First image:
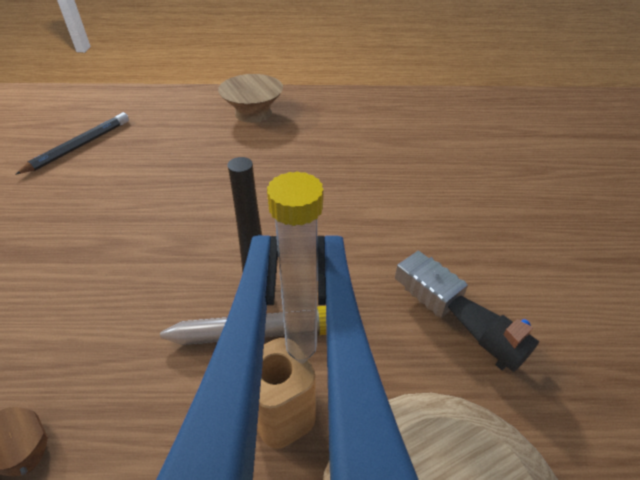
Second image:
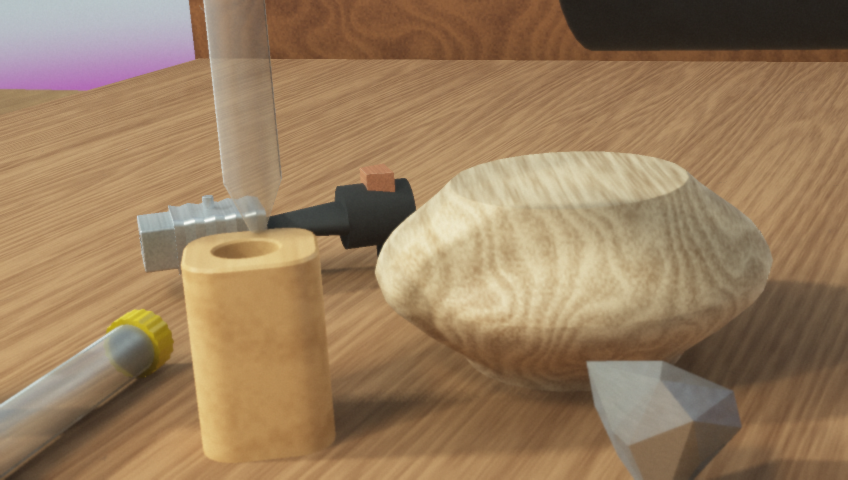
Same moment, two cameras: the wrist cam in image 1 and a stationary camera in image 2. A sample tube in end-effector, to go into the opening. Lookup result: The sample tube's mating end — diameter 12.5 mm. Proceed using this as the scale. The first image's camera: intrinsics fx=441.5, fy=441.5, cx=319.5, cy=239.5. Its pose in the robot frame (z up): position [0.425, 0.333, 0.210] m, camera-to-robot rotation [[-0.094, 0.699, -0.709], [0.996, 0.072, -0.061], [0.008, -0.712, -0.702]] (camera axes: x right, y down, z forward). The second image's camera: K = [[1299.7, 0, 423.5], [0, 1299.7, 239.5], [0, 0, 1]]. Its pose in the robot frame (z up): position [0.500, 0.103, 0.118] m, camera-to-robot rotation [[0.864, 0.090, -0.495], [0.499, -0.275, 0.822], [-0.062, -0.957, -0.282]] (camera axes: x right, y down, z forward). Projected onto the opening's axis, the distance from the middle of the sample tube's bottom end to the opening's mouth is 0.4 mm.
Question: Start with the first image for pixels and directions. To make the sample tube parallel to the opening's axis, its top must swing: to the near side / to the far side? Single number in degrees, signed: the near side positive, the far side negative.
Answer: 0
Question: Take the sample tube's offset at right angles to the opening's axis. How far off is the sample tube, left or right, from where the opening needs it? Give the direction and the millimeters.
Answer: 11 mm right
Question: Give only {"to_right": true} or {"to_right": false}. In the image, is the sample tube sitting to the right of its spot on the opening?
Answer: {"to_right": true}
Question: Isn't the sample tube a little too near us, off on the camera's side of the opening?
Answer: No
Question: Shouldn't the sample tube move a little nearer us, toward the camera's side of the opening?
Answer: Yes
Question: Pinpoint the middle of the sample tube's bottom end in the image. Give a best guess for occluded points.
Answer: (301, 360)
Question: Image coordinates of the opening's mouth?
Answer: (275, 368)
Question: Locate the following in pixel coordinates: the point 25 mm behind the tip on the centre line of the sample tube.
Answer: (300, 326)
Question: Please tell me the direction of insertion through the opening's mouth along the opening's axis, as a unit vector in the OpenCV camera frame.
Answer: [-0.01, 0.71, 0.70]
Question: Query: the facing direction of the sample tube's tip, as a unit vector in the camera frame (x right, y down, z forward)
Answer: [-0.01, 0.71, 0.70]
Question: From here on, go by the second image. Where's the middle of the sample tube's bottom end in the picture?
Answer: (257, 231)
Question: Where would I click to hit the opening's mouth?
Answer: (246, 248)
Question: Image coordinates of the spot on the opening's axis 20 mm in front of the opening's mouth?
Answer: (236, 154)
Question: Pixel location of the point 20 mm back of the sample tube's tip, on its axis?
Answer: (248, 140)
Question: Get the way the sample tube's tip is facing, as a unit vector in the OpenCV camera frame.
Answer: [0.06, 0.96, 0.28]
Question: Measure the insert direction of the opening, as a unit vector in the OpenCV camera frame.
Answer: [0.06, 0.96, 0.28]
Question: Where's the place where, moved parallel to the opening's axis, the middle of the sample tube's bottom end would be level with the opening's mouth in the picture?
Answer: (258, 232)
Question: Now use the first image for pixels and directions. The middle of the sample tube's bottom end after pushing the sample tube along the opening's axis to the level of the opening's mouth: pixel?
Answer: (301, 360)
